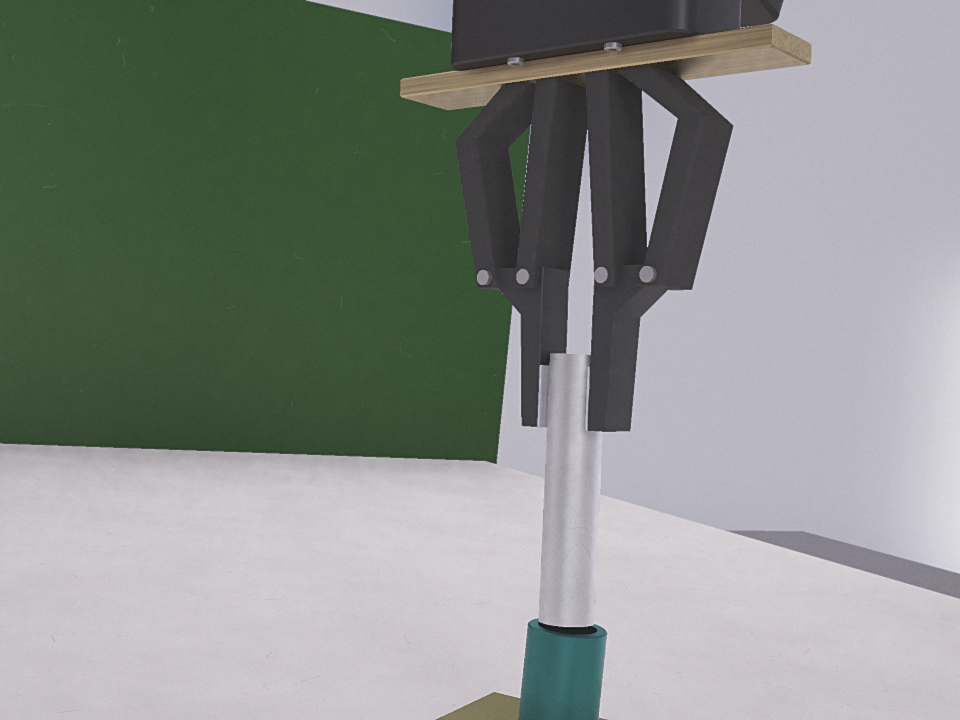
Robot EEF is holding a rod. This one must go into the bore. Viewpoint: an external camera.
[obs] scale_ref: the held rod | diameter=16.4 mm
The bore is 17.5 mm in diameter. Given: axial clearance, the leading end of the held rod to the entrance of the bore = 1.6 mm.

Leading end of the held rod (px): (566, 621)
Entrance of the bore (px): (567, 626)
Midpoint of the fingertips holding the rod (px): (575, 428)
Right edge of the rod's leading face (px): (594, 623)
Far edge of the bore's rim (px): (568, 620)
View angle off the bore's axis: 77.1°
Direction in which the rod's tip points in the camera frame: [-0.04, 1.00, -0.02]
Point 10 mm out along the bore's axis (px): (571, 593)
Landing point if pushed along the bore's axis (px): (565, 627)
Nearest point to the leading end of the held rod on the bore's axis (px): (568, 621)

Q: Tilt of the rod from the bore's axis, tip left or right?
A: Right

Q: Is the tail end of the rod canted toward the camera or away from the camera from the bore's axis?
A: Away

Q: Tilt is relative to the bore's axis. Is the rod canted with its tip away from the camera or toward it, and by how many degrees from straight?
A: Tip toward the camera, 2.5°

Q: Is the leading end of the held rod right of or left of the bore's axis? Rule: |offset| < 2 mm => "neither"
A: neither

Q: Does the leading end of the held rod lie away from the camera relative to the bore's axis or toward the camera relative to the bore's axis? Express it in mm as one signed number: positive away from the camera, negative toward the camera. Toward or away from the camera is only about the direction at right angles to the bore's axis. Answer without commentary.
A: -1
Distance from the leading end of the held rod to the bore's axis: 1 mm
